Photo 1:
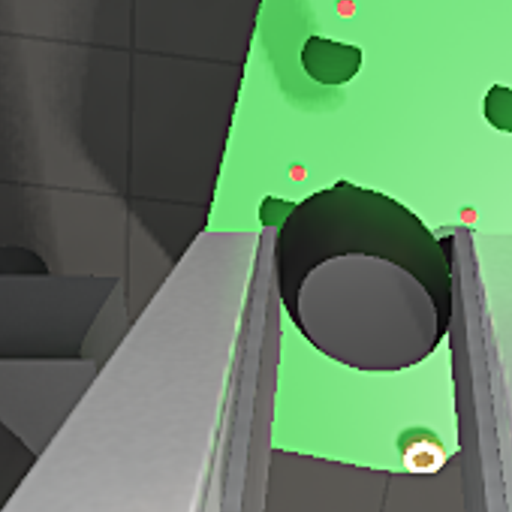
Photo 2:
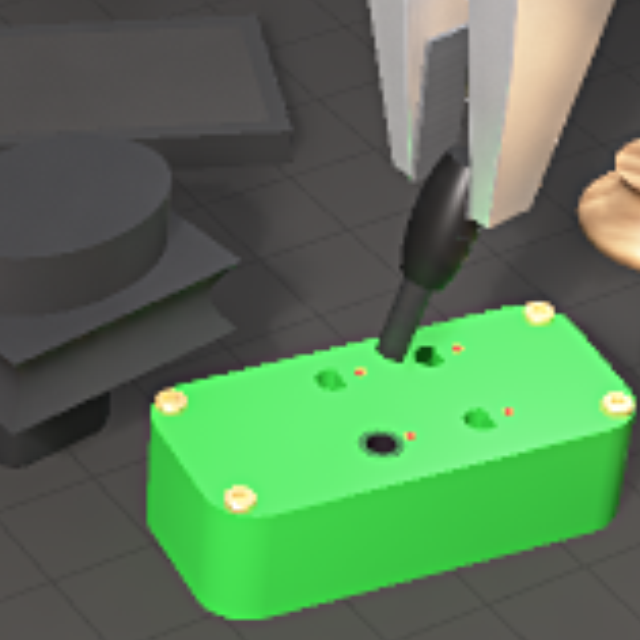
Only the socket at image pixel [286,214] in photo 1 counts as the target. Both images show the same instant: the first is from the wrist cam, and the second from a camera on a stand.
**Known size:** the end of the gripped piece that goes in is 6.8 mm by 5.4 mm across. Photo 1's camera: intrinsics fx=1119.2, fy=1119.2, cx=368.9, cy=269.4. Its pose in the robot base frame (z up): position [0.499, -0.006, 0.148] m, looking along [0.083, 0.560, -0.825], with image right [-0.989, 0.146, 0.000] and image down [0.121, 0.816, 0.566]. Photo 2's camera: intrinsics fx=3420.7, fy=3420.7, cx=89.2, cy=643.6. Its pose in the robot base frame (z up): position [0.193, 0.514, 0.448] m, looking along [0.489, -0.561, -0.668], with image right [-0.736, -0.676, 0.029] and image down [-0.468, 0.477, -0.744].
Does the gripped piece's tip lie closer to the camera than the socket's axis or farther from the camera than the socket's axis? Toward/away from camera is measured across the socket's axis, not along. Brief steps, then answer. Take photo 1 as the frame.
Photo 1: tip at [355, 203], socket at [286, 214]
Photo 2: tip at [390, 354], socket at [332, 379]
Let g be the gap along the axis, d the offset away from photo 1's camera, and s the offset to the right in photo 1
s ≈ 8.3 mm
In photo 1 it looks -2.2 mm out along the axis: 0.53 g + 0.85 d - 0.05 s = -2.2
In photo 2 it looks 6.1 mm out along the axis: 0.8 g - 0.39 d - 0.46 s = 6.1
Solving: g = 8.7 mm, d = -7.5 mm
So: Closer
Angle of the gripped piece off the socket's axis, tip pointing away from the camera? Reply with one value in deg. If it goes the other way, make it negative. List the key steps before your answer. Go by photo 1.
If it were straight, the gripped piece would be seen about 31° from end-on
It's seen about 11° from end-on
Its rear end leans 31 - 11 = 20° closer to the camera, so its tip points farther from the camera
So: +20
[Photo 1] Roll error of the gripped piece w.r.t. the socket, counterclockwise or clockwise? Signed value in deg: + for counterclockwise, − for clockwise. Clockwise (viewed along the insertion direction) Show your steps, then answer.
Across its tip, its midline runs from [329, 190] to [380, 217]
Matched to the socket, that would run from [327, 196] to [383, 211]
So it's rolled about 13° clockwise
So: -13
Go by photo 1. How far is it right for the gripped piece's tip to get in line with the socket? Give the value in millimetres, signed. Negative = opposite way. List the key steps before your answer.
Tip at [355, 203], socket at [286, 214]
Gap along the axis ≈ 8.8 mm
Pushed straight in, it lands at [356, 167]
Its miss has a component of 66.3 px right
Scale that way ≈ 8.0 px/mm
Offset = 66.3 / 8.0 = 8.3 mm
So: -8.3
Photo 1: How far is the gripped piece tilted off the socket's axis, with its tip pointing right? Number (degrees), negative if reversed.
0
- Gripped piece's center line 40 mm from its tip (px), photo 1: [366, 299]
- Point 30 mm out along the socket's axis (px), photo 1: [268, 365]
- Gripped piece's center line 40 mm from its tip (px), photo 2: [463, 177]
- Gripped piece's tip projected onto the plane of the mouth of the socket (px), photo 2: [386, 388]
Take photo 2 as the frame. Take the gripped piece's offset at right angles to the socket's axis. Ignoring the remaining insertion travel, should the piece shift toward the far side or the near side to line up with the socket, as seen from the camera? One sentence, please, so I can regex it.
It should shift toward the far side.
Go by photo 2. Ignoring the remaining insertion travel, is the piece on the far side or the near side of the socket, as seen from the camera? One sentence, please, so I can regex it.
It is on the near side.
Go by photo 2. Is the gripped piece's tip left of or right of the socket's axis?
Right
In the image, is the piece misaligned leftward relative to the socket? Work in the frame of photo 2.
No
